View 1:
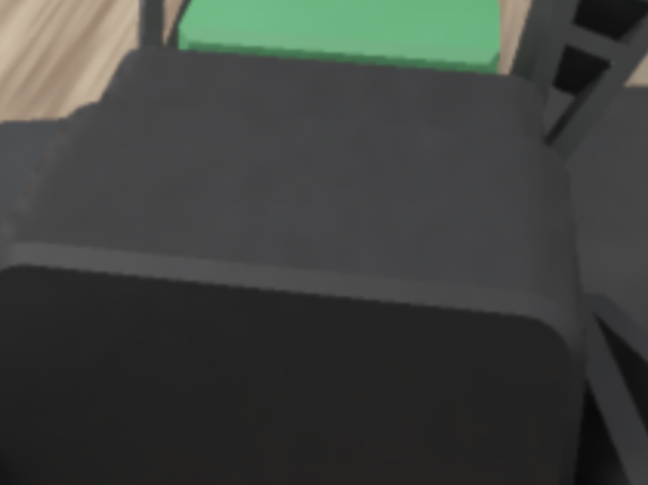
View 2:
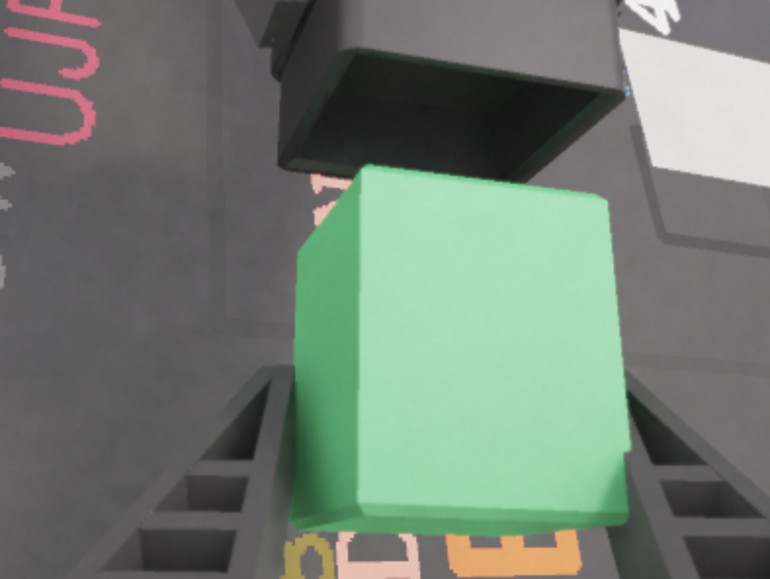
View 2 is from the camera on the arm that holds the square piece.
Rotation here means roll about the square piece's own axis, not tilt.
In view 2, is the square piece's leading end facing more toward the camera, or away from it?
away
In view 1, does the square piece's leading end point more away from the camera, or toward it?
toward
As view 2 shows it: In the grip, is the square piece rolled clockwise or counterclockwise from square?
clockwise
